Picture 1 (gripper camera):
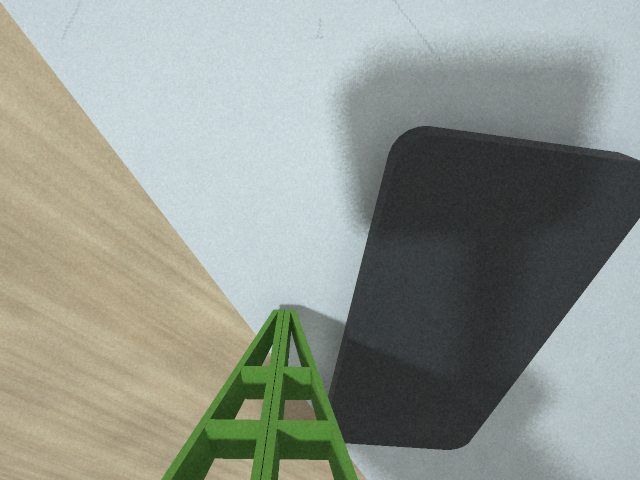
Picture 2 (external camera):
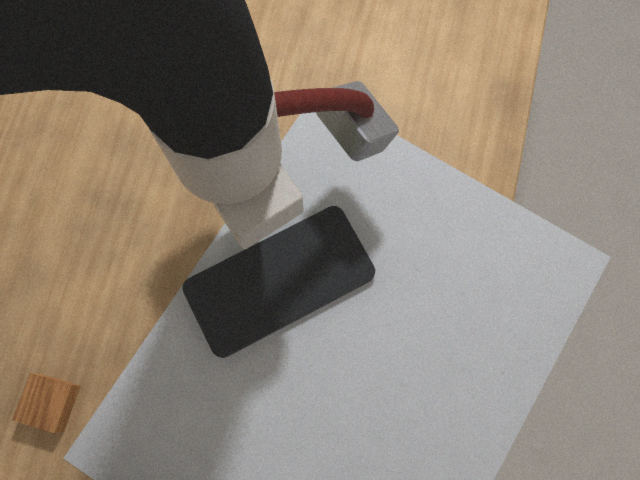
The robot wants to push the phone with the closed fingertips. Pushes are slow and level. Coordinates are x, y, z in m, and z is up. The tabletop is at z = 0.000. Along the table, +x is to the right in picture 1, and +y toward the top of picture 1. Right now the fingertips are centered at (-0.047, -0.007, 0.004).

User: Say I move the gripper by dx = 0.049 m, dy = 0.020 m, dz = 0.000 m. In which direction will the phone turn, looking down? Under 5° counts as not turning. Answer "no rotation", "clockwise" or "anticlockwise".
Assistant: clockwise
